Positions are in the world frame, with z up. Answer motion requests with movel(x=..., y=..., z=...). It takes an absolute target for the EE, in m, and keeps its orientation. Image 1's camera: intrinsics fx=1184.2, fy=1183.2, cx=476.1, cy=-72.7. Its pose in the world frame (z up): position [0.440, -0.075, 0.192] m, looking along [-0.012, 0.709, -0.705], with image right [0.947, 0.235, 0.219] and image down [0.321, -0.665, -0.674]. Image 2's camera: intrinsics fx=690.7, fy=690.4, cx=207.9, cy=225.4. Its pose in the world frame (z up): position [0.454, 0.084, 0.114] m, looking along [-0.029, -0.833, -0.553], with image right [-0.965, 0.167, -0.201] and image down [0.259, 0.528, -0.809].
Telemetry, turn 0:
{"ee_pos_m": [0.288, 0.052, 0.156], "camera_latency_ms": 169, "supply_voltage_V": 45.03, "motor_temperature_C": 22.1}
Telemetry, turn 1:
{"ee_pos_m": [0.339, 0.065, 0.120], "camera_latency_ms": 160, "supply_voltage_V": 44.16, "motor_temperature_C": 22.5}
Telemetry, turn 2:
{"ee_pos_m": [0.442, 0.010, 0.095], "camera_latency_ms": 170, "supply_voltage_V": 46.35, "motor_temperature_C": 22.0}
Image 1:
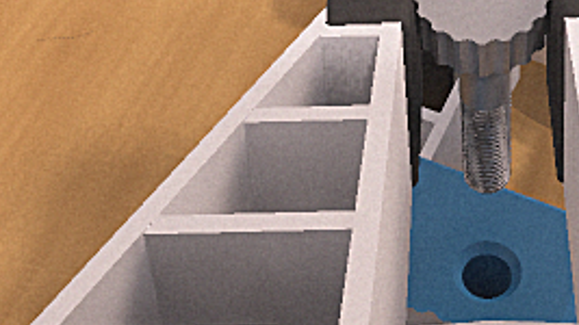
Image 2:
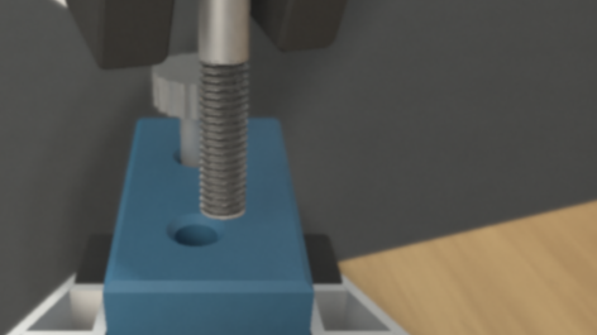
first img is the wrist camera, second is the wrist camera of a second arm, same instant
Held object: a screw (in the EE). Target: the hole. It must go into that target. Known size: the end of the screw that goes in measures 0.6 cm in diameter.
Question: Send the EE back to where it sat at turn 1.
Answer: movel(x=0.339, y=0.065, z=0.120)
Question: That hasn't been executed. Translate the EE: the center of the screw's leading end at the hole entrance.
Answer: movel(x=0.446, y=0.001, z=0.088)
